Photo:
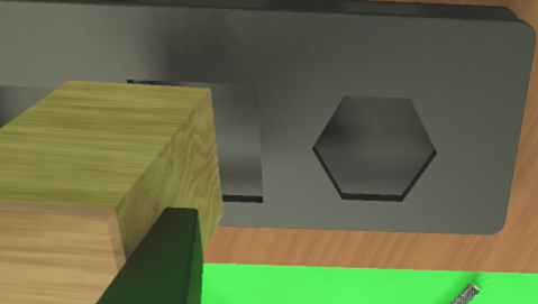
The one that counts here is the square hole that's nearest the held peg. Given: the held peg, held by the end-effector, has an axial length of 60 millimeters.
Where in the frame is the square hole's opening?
(198, 144)
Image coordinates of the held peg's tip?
(152, 148)
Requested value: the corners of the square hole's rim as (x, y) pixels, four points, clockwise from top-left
(126, 79), (257, 84), (263, 203), (144, 198)
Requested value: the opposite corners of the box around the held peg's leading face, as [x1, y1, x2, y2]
[77, 83, 219, 207]
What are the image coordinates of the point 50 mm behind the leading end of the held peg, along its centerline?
(60, 259)
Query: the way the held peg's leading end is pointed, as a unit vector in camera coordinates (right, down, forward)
[0.06, -0.57, 0.82]
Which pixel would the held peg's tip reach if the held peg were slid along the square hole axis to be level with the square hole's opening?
(178, 116)
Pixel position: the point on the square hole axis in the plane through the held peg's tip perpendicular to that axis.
(175, 179)
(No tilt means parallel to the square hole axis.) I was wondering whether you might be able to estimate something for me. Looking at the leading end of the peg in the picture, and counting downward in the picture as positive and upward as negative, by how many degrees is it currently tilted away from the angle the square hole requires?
-4°
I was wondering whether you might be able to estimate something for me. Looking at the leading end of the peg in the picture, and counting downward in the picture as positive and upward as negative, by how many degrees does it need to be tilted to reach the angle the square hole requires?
+4°
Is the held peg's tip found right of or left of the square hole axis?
left
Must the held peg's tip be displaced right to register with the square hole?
yes
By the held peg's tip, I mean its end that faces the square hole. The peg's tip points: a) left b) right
b
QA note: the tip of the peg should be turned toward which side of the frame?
Left
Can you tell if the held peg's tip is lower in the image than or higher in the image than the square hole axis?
higher
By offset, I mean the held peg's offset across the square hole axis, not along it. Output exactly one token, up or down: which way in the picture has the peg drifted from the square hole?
up
